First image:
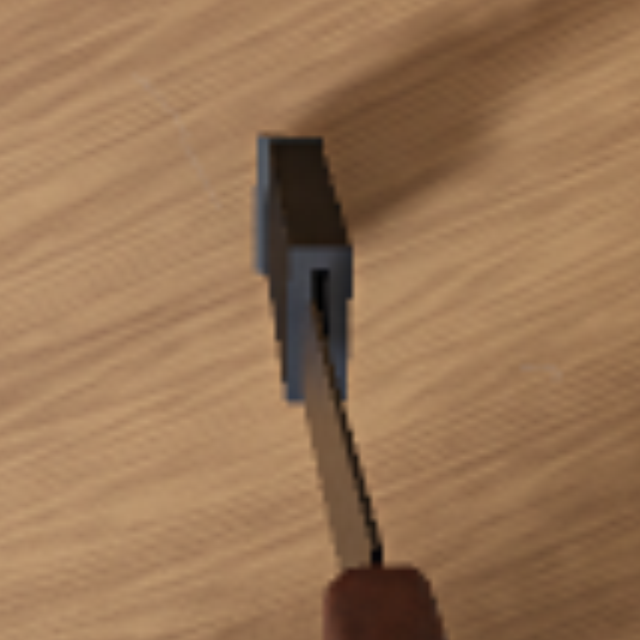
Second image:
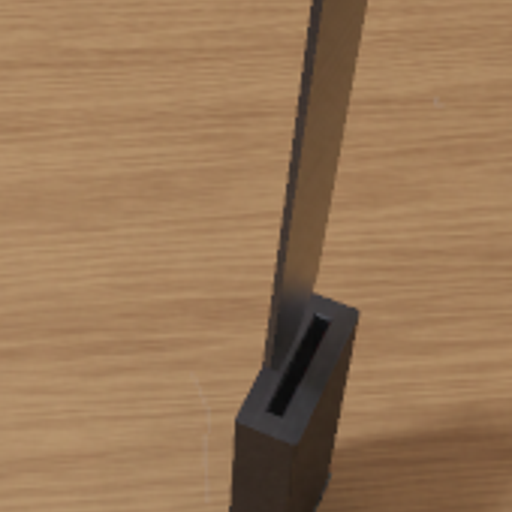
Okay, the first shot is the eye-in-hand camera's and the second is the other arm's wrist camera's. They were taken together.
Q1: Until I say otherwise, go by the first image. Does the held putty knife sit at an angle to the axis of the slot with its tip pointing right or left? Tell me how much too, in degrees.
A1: 1° left
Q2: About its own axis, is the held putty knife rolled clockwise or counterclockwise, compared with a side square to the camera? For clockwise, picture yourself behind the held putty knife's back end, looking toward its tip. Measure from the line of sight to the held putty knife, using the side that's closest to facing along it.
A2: clockwise
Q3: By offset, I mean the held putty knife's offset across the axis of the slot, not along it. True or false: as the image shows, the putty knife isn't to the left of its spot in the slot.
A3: False
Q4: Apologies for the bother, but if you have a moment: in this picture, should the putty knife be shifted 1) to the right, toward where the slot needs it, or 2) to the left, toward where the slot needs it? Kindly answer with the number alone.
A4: 1
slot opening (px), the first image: x=318, y=327
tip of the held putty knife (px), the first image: x=303, y=332
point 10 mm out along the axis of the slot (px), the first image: x=325, y=358
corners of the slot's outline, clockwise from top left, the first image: x=313, y=271, x=328, y=271, x=323, y=381, x=309, y=381
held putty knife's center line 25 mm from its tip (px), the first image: x=323, y=413
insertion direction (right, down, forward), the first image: [-0.04, -0.33, 0.94]
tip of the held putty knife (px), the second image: x=285, y=353
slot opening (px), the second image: x=300, y=363
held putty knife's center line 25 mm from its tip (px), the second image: x=303, y=239
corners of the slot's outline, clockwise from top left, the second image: x=316, y=314, x=329, y=319, x=282, y=415, x=268, y=409
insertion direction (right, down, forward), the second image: [-0.04, 0.64, 0.77]
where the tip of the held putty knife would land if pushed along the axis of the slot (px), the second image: x=284, y=358
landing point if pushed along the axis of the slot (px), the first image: x=303, y=328
